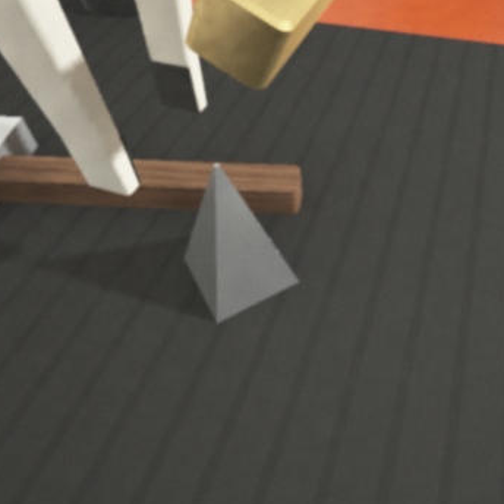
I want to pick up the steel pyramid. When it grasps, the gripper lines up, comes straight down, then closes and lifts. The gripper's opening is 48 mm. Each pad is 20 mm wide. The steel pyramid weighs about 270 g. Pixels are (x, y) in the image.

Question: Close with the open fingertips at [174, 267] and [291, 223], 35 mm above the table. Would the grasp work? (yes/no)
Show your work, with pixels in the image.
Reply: Way in: clear.
The fingers overlap it by 21 mm from their tips.
Width at the pads: 18 mm
Once gripped, the pads press on it about 15° from head-on.
Weight: about 270 g
Center of mass: [235, 246], 6 mm horizontally from the middle of where it's gripped
The pads can hold that.
Answer: yes
